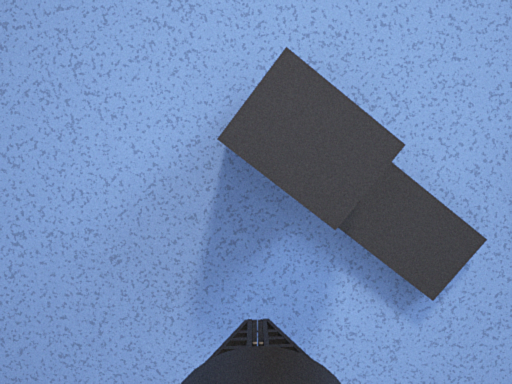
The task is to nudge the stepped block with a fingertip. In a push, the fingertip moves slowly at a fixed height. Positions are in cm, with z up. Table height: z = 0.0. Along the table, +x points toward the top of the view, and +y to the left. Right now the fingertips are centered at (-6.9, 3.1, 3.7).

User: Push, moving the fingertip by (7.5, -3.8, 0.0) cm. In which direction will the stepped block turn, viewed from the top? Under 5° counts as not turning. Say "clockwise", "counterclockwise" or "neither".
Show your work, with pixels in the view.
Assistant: The push goes from (257, 325) to (347, 159).
In the view, it goes mostly up.
The center of mass is at (324, 160). Projected to the push's height, it's at (332, 162).
The push's line passes right of the center of mass.
Pushing up, right of the center of mass, turns it counterclockwise.
Answer: counterclockwise
